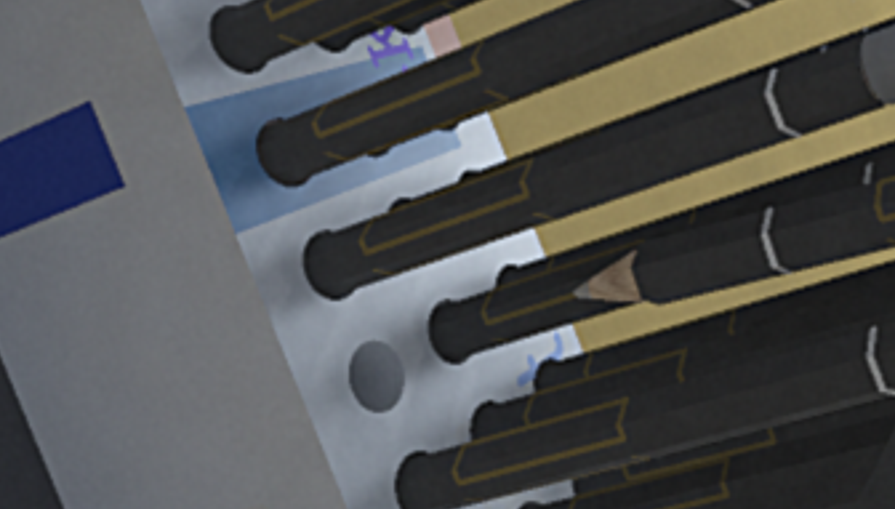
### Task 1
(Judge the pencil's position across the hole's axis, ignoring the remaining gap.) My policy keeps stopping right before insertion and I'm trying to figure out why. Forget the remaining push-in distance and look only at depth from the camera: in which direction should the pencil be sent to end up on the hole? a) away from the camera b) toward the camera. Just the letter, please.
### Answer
b
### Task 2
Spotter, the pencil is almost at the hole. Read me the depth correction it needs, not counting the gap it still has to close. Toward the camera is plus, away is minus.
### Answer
+3.1 mm
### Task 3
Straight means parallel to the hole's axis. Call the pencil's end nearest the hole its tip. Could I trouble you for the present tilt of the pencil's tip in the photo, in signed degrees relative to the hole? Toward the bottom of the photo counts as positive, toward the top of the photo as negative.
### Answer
-3°
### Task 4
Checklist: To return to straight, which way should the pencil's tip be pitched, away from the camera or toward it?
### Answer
The tip should be pitched 3° away from the camera.
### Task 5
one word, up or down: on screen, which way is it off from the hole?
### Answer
up
